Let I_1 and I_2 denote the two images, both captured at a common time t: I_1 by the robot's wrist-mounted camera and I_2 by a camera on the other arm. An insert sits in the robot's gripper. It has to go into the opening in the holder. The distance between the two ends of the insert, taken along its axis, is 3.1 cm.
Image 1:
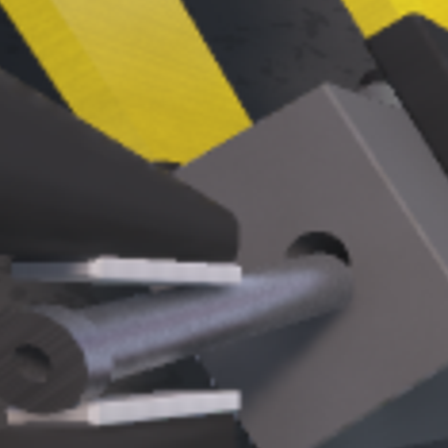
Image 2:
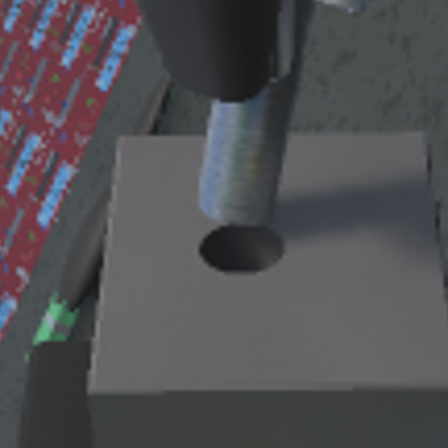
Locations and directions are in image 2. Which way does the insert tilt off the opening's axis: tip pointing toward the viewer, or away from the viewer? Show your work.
If it were straight, the insert would be seen about 55° from end-on
It's seen about 65° from end-on
Its tail end leans 65 - 55 = 10° away from the viewer, so its tip points toward the viewer
Answer: Toward
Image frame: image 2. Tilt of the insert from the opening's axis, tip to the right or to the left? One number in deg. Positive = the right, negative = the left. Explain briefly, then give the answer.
Tip at [234, 207]
10 mm back along its center line: [255, 96]
If it were straight, that would be at [231, 105]
The difference has a component of 24.2 px to the right
At about 12.51 px/mm, that's 24.2 / 12.51 = 1.9 mm
Its tail end leans asin(1.9 / 10) = 11° that way, so its tip points to the left
Answer: -11
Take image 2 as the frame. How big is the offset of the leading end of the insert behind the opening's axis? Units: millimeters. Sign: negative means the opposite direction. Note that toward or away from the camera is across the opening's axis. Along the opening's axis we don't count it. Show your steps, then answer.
Image 2: tip at [234, 207], opening at [242, 248]
Image 1: tip at [325, 282], opening at [317, 262]
Let g be the gap along the axis, d the offset away from image 2's camera, and s the offset to the right in image 2
s ≈ -0.5 mm
In image 2 it looks 3.4 mm out along the axis: 0.8 g + 0.6 d = 3.4
In image 1 it looks -0.9 mm out along the axis: 0.57 g - 0.52 d + 0.64 s = -0.9
Solving: g = 1.9 mm, d = 3.2 mm
Answer: +3.2
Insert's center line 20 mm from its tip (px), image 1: [159, 327]
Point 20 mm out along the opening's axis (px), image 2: [235, 33]
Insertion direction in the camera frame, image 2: [0.01, 0.73, 0.68]
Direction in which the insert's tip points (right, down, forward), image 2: [-0.18, 0.83, 0.53]
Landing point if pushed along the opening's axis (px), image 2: [235, 225]
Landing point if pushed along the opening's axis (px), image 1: [337, 282]
